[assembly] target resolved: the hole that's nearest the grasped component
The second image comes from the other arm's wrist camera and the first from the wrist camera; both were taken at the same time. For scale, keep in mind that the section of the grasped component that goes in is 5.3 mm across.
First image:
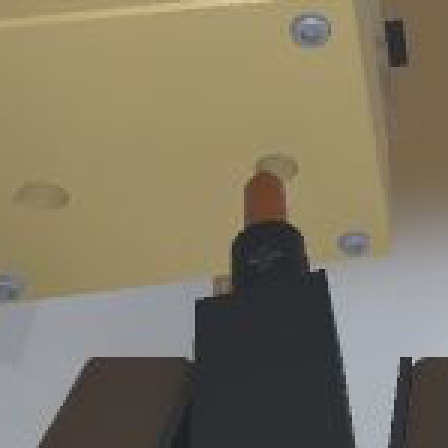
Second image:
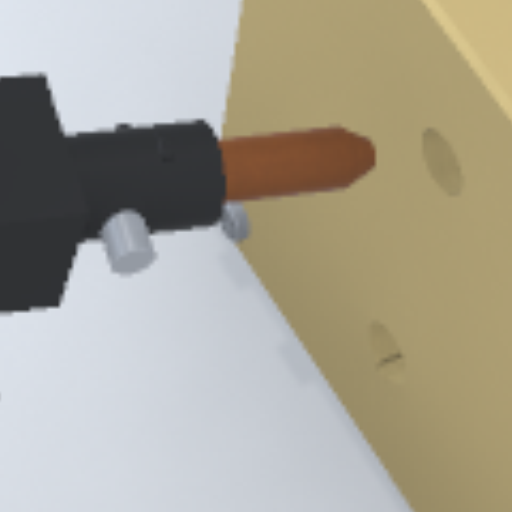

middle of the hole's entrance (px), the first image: (275,168)
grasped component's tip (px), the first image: (263,178)
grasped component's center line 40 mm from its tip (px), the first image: (279,432)
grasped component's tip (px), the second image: (369,154)
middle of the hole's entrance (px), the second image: (441,162)
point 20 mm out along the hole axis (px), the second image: (231,256)
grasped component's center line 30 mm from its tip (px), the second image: (21,194)
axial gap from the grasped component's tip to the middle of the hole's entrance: 5 mm
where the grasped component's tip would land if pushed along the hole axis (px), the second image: (416,133)
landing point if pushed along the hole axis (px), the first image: (265,151)

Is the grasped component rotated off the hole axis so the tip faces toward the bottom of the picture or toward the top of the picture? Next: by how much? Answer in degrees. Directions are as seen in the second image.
down, 16°

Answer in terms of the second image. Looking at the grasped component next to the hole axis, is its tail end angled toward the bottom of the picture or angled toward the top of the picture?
up

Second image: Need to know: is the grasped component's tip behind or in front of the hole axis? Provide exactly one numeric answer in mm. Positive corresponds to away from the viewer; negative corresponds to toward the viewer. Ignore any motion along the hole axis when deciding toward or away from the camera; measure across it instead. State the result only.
2

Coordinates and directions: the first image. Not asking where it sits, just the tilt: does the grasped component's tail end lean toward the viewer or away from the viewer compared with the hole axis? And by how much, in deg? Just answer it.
toward, 15°

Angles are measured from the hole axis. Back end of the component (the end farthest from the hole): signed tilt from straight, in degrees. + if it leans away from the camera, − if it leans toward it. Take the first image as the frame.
-15°
